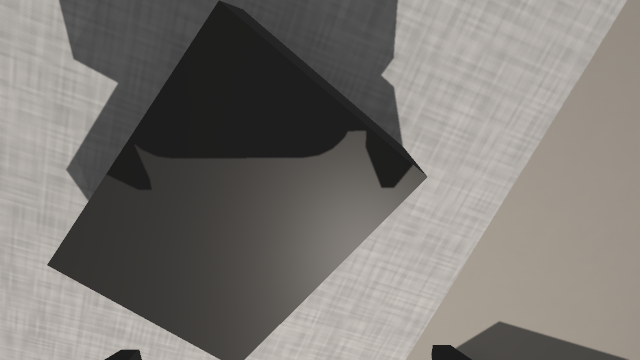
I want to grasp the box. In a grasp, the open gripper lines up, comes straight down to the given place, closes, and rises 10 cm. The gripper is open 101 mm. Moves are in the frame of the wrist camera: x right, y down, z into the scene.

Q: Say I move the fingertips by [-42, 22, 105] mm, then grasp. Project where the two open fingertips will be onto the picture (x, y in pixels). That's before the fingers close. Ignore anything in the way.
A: [157, 307] and [315, 305]

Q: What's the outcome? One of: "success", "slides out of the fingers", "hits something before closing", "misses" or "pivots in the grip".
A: slides out of the fingers
